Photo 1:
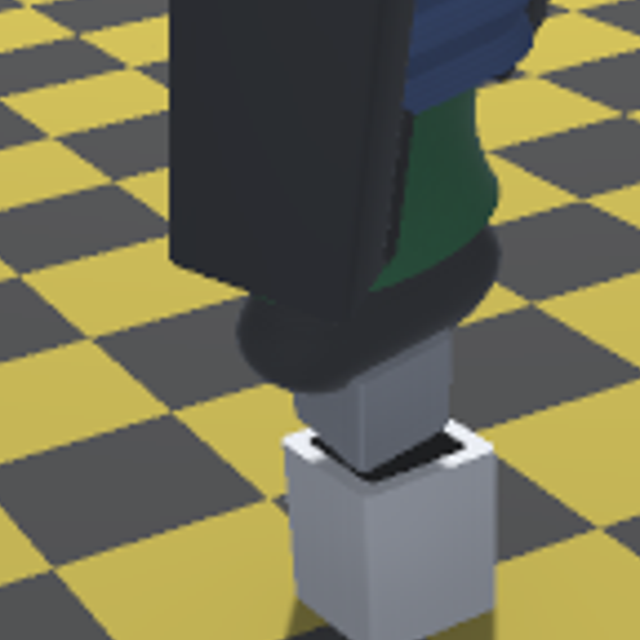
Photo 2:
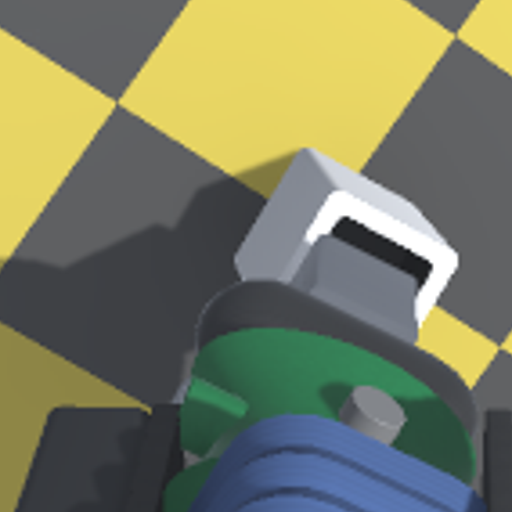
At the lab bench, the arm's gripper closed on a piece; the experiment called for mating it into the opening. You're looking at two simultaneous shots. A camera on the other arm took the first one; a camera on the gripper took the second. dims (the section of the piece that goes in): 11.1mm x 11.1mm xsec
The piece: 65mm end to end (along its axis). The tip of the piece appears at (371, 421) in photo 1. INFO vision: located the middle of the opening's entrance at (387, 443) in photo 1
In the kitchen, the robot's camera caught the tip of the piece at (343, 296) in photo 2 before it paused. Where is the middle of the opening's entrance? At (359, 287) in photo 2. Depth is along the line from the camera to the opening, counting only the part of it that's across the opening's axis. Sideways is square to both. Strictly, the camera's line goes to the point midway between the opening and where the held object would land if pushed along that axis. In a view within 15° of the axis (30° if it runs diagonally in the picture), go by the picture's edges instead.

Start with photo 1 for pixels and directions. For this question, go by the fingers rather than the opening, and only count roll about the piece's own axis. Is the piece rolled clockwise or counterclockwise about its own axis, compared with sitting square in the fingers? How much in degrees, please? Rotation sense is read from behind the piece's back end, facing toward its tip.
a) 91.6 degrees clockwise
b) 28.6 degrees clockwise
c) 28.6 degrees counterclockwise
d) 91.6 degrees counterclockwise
b

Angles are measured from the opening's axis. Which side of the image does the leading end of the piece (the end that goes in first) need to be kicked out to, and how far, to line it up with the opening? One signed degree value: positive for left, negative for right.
-2.2°

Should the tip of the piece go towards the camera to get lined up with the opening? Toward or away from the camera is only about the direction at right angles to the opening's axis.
No

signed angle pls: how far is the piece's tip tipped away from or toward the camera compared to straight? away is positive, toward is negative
+15.5°

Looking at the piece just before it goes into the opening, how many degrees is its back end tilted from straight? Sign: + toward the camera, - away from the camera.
+15.5°
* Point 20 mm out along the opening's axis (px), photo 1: (377, 253)
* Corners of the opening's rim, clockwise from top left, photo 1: (308, 440), (401, 406), (467, 447), (371, 483)
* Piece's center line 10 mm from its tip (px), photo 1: (370, 342)
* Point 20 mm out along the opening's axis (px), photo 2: (405, 358)
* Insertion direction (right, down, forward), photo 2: [-0.26, -0.19, 0.95]
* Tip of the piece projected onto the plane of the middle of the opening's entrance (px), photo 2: (336, 285)
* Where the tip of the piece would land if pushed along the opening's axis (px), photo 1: (372, 454)

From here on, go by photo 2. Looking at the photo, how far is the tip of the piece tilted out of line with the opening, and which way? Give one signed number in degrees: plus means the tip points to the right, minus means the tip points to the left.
15.6°

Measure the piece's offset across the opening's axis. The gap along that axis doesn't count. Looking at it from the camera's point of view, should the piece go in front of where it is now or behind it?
behind
